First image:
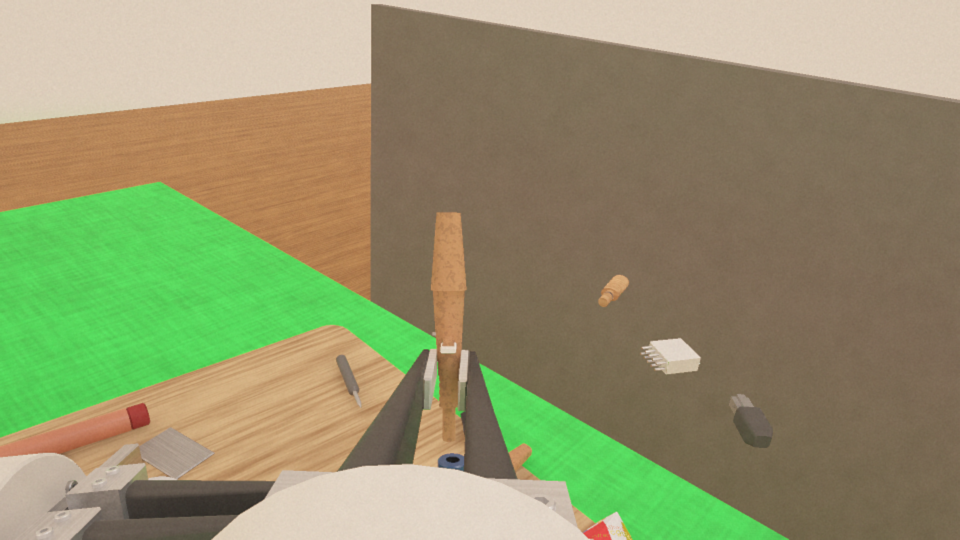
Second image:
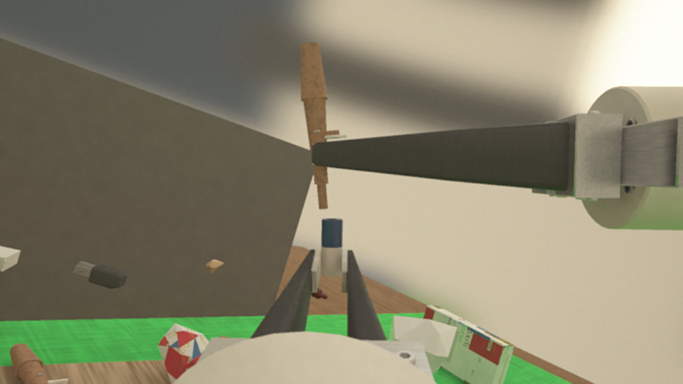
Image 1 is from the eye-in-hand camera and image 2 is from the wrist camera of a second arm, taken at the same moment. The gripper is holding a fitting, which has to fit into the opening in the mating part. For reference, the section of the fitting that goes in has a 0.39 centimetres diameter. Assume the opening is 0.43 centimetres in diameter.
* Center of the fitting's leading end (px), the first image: (449, 439)
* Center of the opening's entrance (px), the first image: (452, 459)
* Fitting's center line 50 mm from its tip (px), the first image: (448, 276)
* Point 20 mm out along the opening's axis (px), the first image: (455, 396)
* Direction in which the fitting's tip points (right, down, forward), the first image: [0.00, 1.00, 0.09]
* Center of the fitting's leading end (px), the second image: (323, 208)
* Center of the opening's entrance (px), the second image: (332, 219)
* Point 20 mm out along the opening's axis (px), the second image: (332, 172)
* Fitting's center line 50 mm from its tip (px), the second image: (313, 90)
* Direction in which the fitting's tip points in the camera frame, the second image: [0.08, 0.99, 0.08]
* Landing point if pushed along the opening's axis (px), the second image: (323, 219)
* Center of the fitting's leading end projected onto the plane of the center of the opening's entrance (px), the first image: (448, 453)
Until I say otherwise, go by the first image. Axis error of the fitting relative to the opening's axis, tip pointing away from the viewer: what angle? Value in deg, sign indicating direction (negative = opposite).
-5
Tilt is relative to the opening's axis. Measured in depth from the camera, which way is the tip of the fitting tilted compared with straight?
Toward the camera
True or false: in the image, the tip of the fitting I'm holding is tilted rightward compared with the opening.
True
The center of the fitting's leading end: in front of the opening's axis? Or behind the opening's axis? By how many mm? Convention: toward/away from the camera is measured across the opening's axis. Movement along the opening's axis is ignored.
Behind, 4 mm
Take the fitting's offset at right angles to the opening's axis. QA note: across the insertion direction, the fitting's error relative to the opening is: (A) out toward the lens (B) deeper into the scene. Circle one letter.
B
